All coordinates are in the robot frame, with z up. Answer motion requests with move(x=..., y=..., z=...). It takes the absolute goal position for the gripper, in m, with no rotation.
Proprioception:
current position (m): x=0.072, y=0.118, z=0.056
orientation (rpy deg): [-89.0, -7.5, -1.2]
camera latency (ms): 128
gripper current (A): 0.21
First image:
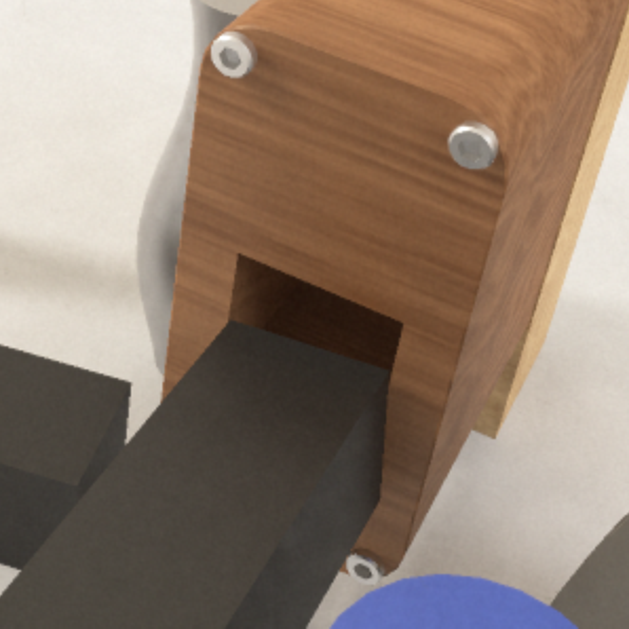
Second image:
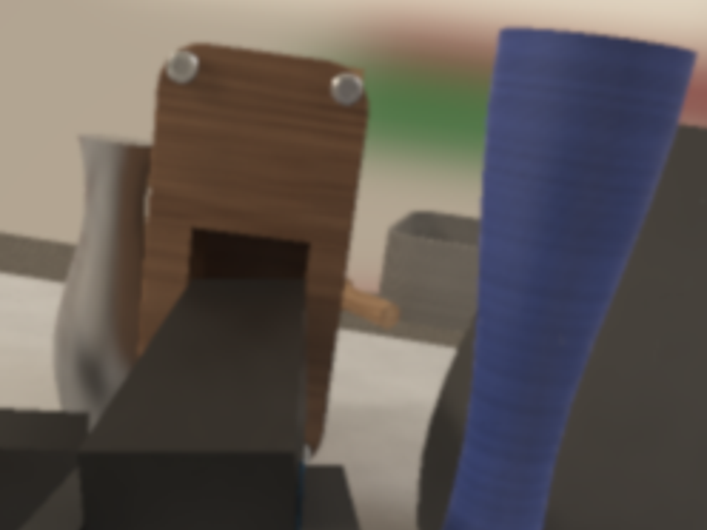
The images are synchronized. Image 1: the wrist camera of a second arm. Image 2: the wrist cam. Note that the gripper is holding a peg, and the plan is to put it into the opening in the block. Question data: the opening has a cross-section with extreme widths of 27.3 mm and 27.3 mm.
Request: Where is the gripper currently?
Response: x=0.072, y=0.118, z=0.056
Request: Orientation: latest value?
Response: [-89.0, -7.5, -1.2]
